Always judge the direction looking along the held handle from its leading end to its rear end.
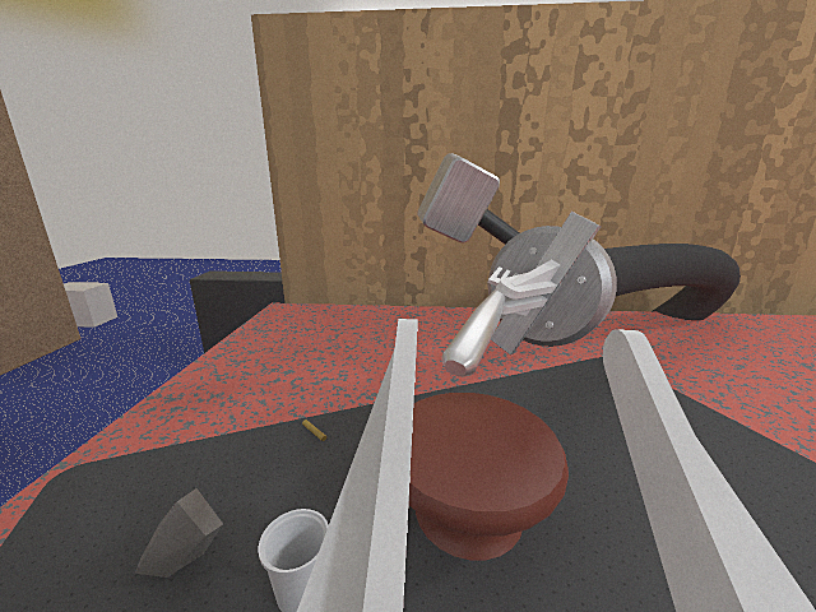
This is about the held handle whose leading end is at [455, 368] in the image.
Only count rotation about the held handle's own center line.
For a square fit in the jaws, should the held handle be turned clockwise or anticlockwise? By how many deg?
10 degrees clockwise

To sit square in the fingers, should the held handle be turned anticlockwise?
no
